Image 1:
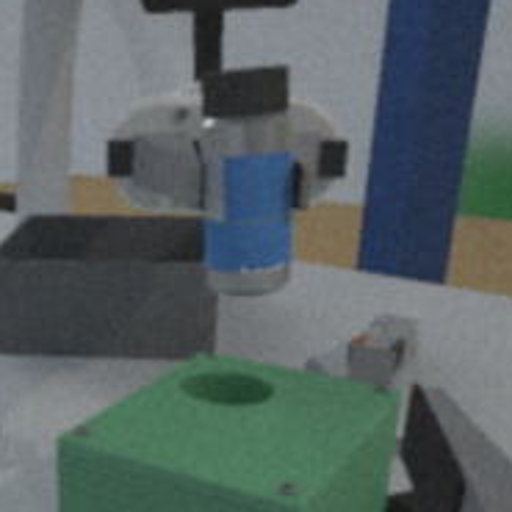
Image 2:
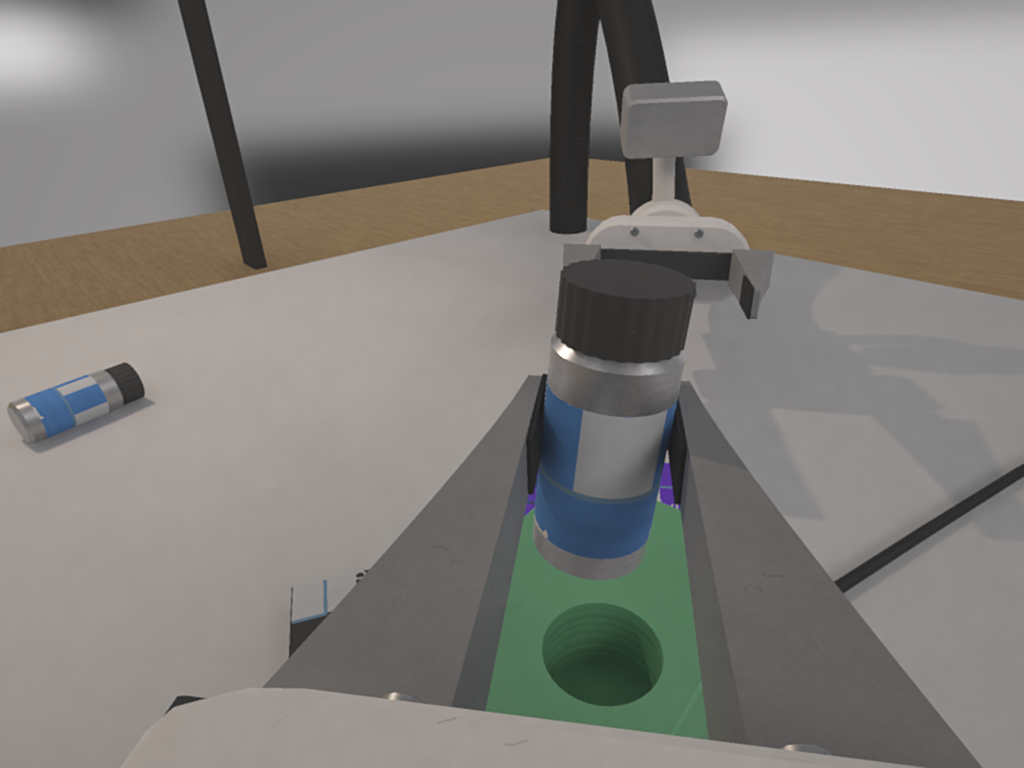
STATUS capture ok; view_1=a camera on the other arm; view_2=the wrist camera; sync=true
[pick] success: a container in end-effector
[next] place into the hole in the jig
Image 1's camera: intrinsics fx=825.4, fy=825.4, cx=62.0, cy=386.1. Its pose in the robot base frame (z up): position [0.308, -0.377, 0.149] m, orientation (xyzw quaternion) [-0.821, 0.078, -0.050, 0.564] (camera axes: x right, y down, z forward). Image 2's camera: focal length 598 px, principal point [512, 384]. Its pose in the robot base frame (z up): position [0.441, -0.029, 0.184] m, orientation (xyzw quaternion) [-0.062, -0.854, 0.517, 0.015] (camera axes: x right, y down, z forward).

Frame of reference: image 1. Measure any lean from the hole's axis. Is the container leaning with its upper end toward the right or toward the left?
Its upper end is leaning toward the left.
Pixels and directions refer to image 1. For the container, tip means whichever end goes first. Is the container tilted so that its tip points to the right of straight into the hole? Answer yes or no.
yes
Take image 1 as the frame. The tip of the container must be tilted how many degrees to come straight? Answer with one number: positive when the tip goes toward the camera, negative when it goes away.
+2°
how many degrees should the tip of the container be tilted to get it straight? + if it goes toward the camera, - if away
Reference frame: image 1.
+2°
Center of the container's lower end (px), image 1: [248, 286]
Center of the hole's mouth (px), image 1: [227, 387]
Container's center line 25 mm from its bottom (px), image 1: [246, 208]
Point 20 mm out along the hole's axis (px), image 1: [231, 330]
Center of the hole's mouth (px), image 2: [601, 650]
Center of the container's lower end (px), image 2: [587, 544]
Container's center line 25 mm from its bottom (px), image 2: [601, 456]
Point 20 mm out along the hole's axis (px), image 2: [604, 594]
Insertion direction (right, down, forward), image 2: [0.04, 0.88, 0.46]
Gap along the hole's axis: 35 mm
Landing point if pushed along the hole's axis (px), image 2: [585, 646]
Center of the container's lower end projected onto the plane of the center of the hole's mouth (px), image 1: [240, 388]
